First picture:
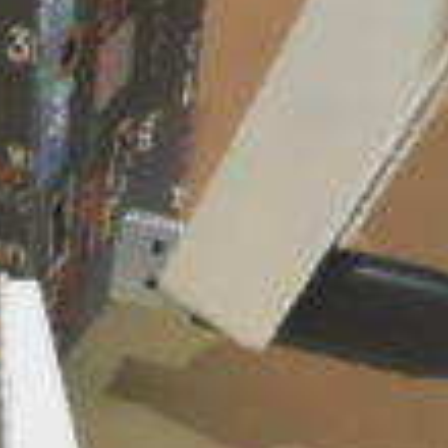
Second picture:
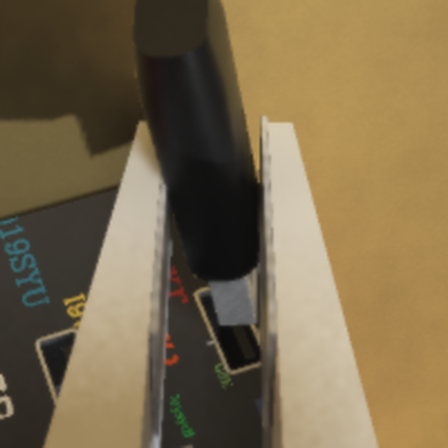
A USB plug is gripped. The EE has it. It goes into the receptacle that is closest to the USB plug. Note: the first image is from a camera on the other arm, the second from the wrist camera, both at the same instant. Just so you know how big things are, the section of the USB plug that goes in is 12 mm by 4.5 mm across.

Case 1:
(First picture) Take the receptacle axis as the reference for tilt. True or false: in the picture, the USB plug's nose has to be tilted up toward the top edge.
True

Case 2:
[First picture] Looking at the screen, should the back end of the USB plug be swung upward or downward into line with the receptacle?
downward

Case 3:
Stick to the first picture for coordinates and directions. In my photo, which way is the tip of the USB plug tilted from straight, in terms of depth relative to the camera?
Toward the camera

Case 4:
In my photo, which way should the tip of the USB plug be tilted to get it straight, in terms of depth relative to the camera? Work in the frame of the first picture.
Away from the camera
